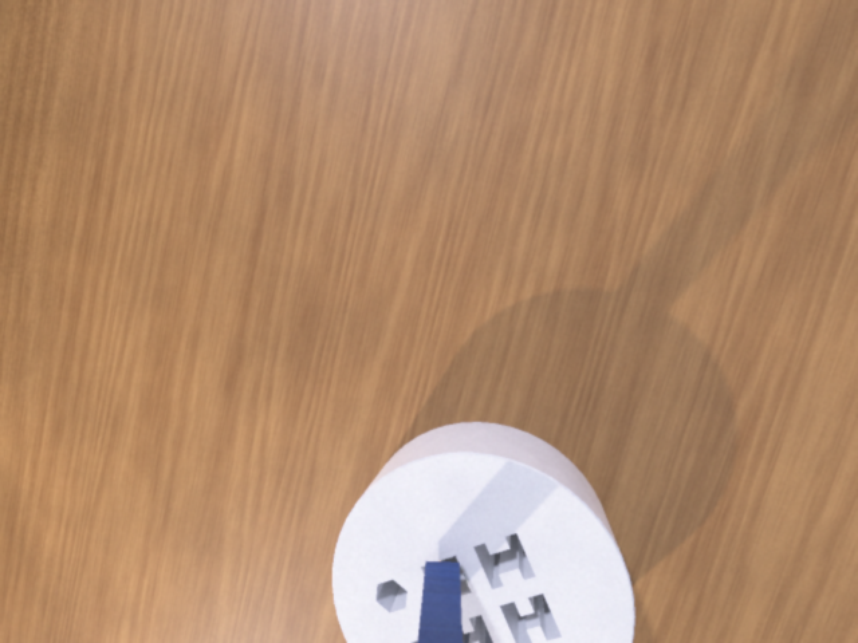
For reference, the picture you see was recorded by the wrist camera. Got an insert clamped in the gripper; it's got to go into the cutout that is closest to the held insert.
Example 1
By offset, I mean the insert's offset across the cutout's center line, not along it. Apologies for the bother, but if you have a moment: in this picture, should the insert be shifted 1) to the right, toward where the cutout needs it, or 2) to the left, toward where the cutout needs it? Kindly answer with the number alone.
1
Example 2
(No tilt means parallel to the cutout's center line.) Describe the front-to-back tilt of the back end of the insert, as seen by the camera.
Leaning toward the camera
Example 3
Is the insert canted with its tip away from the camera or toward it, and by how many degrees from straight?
Tip away from the camera, 6°
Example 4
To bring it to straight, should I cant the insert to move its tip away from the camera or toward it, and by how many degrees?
Tip toward the camera, 6°
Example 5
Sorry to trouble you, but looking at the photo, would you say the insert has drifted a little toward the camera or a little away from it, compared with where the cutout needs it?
toward
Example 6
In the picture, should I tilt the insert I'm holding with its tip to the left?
No
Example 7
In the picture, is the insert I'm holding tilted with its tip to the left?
Yes
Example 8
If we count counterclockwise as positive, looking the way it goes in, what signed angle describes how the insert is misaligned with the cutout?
-26°
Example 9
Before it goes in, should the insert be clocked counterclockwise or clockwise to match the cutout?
counterclockwise
